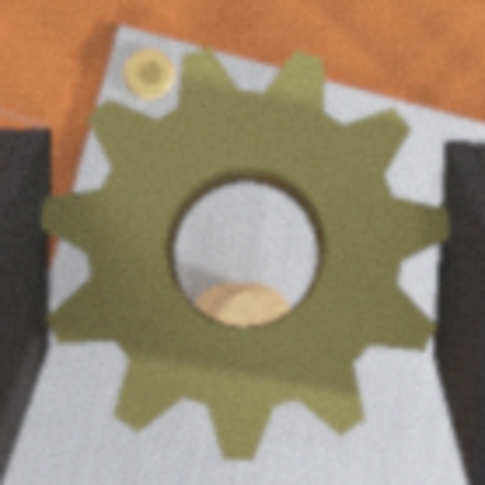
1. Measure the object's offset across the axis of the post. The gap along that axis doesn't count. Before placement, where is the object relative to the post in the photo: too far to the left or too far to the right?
It's too far to the left.
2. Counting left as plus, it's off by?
5 mm
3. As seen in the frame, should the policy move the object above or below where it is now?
Below
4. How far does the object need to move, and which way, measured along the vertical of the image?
8 mm toward the bottom
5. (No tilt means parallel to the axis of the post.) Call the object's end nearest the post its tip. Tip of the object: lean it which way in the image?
Left
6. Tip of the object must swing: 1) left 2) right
1
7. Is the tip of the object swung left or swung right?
It's swung right.
